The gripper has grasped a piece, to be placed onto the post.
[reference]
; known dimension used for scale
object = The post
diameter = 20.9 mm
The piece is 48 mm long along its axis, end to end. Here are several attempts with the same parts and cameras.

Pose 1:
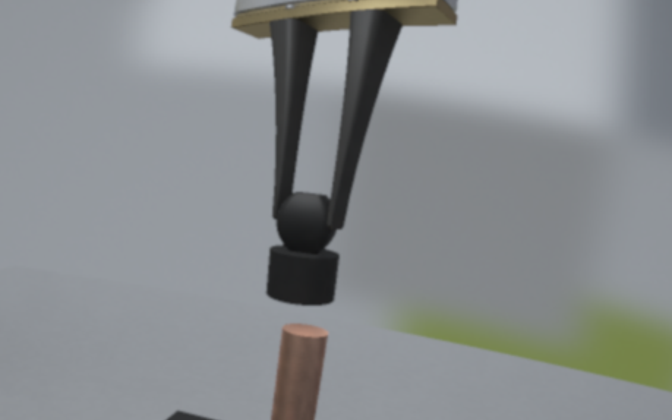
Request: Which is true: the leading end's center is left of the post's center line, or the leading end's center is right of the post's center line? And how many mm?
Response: Left, 4 mm
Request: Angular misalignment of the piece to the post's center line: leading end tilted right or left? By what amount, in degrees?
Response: Right, 1 degree
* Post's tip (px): [305, 330]
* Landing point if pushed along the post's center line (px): [296, 320]
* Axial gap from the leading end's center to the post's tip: 12 mm

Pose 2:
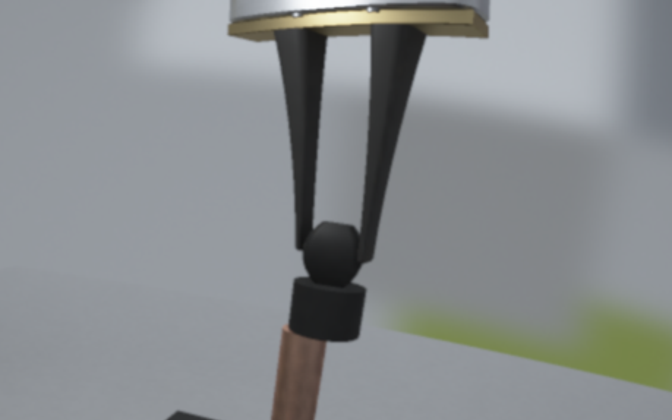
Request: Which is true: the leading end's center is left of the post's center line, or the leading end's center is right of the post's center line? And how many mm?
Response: Right, 8 mm
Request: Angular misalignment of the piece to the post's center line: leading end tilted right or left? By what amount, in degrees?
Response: 0 degrees
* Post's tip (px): [305, 330]
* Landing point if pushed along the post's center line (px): [323, 333]
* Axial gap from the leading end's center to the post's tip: 1 mm

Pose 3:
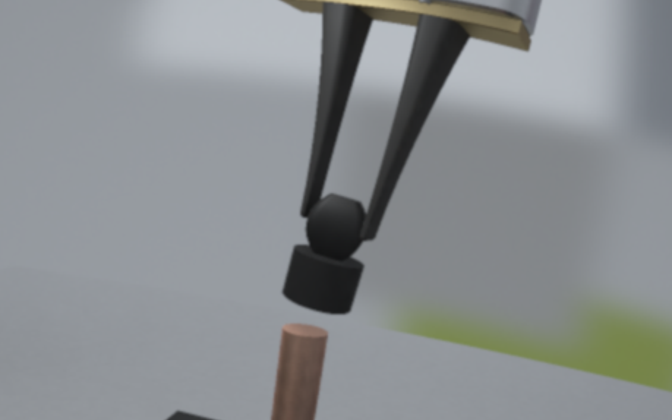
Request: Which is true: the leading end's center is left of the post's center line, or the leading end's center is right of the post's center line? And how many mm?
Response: Right, 3 mm
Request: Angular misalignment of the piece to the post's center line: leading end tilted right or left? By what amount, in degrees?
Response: Left, 8 degrees
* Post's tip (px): [305, 330]
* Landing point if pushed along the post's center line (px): [312, 327]
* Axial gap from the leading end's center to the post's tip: 13 mm

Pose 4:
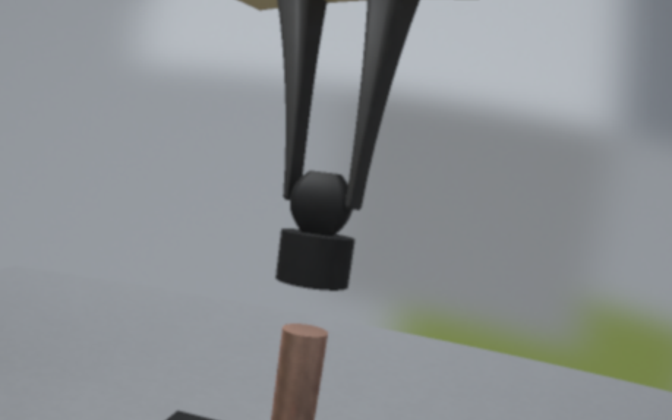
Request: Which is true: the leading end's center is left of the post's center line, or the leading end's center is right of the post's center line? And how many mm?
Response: 0 mm
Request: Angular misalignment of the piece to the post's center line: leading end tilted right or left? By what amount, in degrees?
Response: 0 degrees
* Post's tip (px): [305, 330]
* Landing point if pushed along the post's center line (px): [305, 330]
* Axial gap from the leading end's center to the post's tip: 22 mm
